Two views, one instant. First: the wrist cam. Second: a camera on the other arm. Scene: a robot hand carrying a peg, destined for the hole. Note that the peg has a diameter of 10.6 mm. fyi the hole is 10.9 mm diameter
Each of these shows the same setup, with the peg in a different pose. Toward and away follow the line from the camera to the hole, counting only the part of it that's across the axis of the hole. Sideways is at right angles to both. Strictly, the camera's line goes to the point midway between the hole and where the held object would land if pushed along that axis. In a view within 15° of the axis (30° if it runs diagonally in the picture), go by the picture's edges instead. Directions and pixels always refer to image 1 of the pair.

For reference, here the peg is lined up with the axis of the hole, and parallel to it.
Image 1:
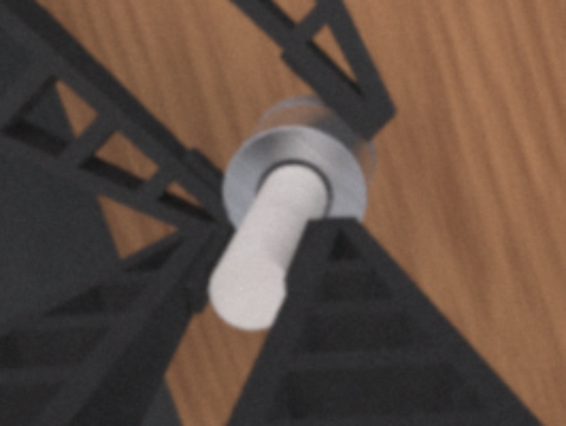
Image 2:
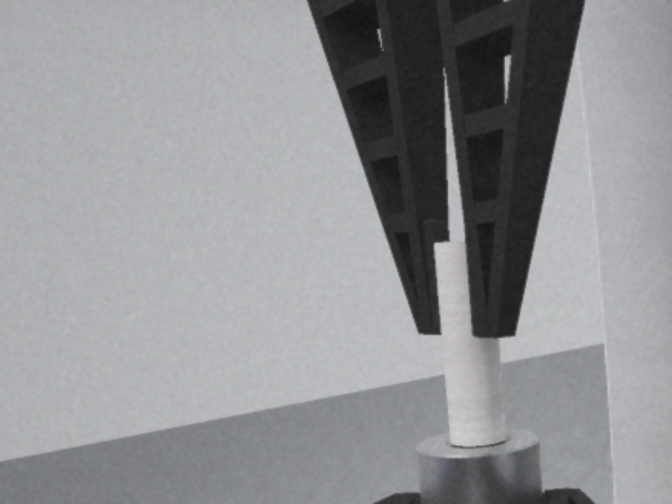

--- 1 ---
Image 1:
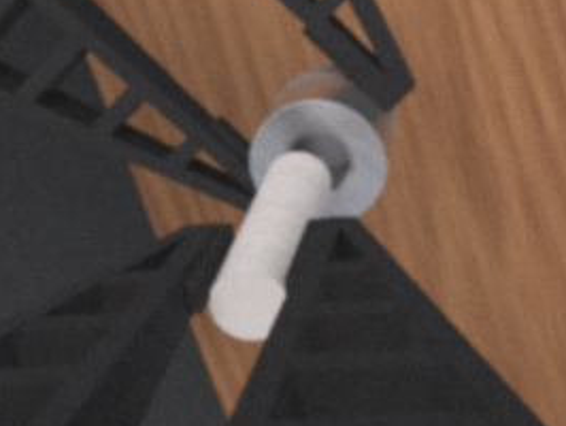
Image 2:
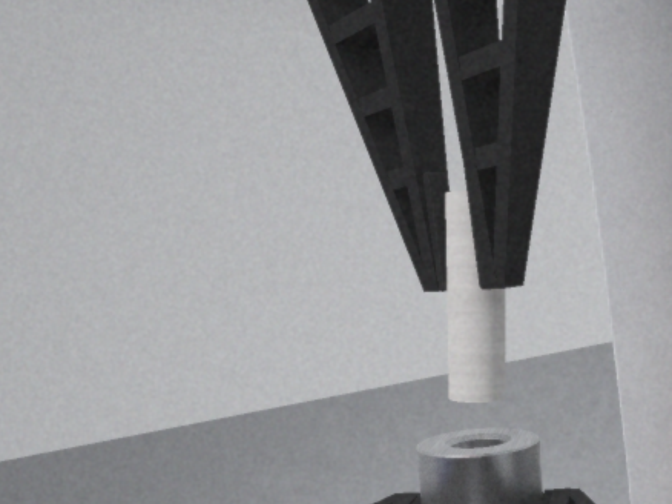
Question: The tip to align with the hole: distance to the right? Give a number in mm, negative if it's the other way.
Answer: +1.9
